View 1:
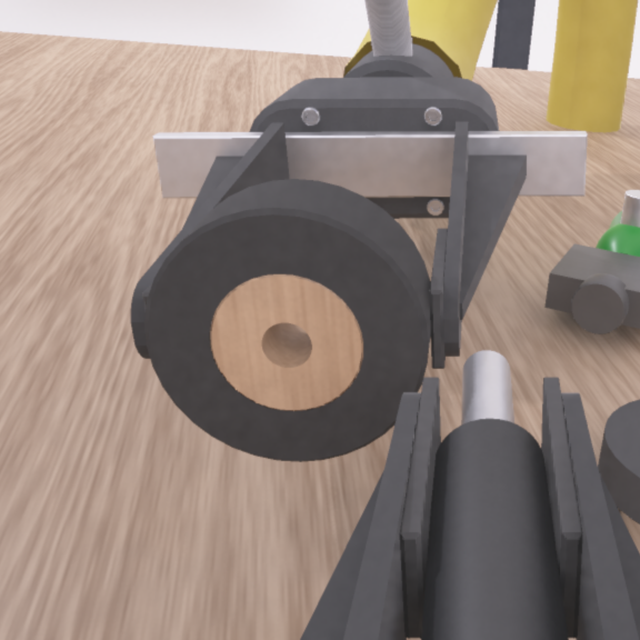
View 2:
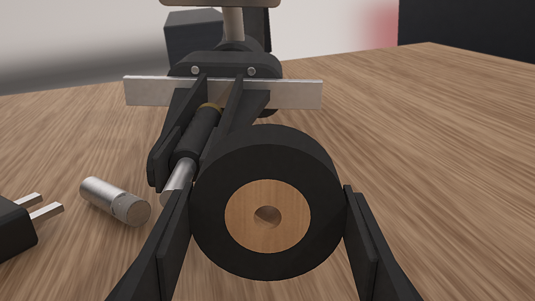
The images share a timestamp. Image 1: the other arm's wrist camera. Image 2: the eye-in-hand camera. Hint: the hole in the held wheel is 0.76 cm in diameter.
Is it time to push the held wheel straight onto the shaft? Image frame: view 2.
Not yet. Shift the held wheel 28.1 mm left and 11.8 mm to the far side. Then push it straight on.
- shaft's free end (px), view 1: (486,371)
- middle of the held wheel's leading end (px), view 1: (286,345)
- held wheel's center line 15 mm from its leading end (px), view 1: (304,306)
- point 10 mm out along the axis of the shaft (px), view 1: (485,343)
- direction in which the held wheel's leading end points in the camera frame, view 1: [0.02, 0.41, -0.91]
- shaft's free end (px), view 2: (171,200)
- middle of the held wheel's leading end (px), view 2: (268,188)
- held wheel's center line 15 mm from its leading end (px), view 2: (267,215)
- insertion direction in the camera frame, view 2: [0.01, -0.38, 0.92]
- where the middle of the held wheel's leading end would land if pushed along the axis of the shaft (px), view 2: (268,188)
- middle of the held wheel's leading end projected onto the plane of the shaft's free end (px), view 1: (286,346)
